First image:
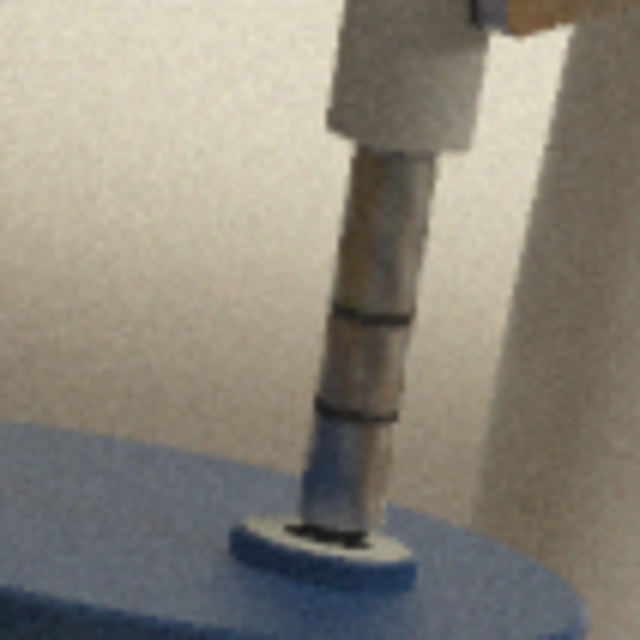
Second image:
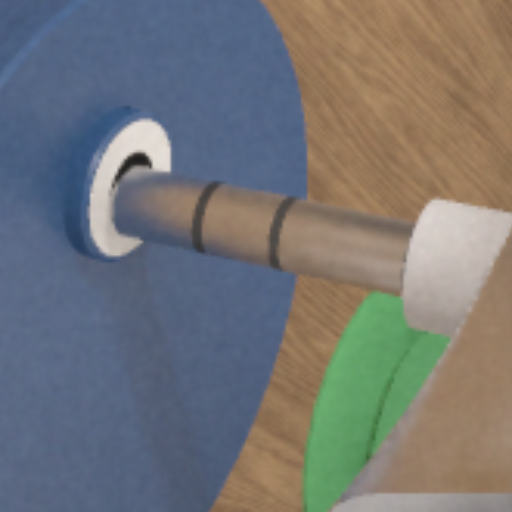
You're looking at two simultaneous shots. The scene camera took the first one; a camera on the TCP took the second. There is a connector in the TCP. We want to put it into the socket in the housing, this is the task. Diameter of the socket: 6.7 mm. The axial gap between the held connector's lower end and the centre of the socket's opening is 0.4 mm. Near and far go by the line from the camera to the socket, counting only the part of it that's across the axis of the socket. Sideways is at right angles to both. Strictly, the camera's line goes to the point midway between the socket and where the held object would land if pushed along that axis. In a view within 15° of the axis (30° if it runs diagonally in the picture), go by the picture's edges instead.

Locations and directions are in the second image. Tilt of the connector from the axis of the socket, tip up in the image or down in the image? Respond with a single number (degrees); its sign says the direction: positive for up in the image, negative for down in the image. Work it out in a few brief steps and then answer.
Tip at (122, 198)
30 mm back along its center line: (426, 263)
If it were straight, that would be at (412, 280)
The difference has a component of 20.5 px up in the image
At about 12.26 px/mm, that's 20.5 / 12.26 = 1.7 mm
Its back end leans asin(1.7 / 30) = 3° that way, so its tip points down in the image
Answer: -3

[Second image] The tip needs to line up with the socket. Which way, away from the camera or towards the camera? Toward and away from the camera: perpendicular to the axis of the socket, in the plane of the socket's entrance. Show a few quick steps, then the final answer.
The second image: tip at (122, 198), socket at (131, 187)
The first image: tip at (337, 530), socket at (326, 537)
Let g be the gap along the axis, d the offset away from the second image's camera, and s the offset downward in the second image
s ≈ 1.2 mm
In the second image it looks -0.5 mm out along the axis: 0.84 g + 0.54 d = -0.5
In the first image it looks 0.7 mm across the axis (right is positive): -0.86 d - 0.51 s = 0.7
Solving: g = 0.4 mm, d = -1.5 mm
Answer: Away

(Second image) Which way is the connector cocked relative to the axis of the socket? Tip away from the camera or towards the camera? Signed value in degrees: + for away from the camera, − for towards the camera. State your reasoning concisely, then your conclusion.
If it were straight, the connector would be seen about 57° from end-on
It's seen about 62° from end-on
Its back end leans 62 - 57 = 5° away from the camera, so its tip points towards the camera
Answer: -5

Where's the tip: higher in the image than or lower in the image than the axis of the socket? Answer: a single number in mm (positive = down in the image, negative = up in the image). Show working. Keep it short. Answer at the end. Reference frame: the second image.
Tip at (122, 198), socket at (131, 187)
Gap along the axis ≈ 0.4 mm
Pushed straight in, it lands at (119, 198)
Its miss has a component of 13.6 px down in the image
Scale that way ≈ 11.23 px/mm
Offset = 13.6 / 11.23 = 1.2 mm
Answer: +1.2
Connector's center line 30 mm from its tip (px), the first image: (398, 136)
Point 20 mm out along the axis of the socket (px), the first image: (378, 273)
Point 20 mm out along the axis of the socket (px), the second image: (317, 238)
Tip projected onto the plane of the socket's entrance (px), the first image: (336, 535)

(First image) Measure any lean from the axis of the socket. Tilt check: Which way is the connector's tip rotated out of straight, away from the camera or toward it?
The tip is rotated 5° away from the camera.
